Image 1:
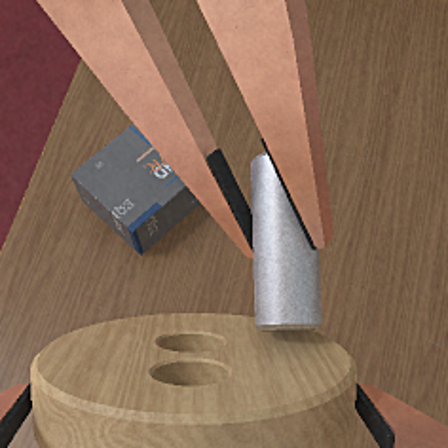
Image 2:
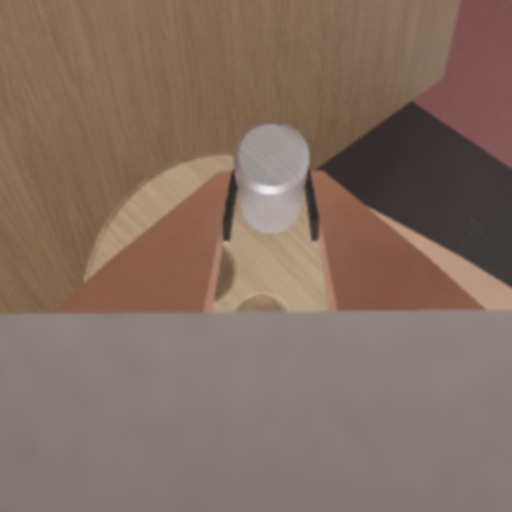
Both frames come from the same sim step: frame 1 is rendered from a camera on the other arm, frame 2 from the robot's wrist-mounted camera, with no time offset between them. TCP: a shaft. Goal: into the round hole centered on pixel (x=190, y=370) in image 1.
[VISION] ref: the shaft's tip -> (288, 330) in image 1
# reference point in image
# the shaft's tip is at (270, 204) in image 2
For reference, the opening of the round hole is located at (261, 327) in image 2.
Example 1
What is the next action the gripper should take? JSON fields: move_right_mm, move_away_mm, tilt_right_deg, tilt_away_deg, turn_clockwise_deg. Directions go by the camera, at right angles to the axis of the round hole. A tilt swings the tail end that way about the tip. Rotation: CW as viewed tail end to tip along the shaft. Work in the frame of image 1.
{"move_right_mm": -23.3, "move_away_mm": -24.0, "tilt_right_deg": 2, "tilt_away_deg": -18, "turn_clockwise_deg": 0}
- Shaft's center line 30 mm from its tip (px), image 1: (284, 215)
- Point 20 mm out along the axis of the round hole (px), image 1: (190, 283)
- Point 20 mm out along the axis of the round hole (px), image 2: (279, 339)
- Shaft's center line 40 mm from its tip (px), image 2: (271, 162)
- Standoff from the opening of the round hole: 3.1 mm
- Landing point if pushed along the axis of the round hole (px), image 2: (268, 204)
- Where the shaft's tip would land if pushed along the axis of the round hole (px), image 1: (288, 341)
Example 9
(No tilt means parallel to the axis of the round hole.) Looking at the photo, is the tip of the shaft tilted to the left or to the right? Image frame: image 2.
To the right.
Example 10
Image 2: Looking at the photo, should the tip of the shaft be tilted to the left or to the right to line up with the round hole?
To the left.
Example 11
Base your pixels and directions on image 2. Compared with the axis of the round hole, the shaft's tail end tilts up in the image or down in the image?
Up
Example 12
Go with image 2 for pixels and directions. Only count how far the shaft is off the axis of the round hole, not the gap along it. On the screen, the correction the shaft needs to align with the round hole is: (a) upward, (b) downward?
(b) downward
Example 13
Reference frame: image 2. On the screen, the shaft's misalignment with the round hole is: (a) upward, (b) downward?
(a) upward
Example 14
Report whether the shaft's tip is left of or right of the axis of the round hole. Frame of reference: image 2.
Right
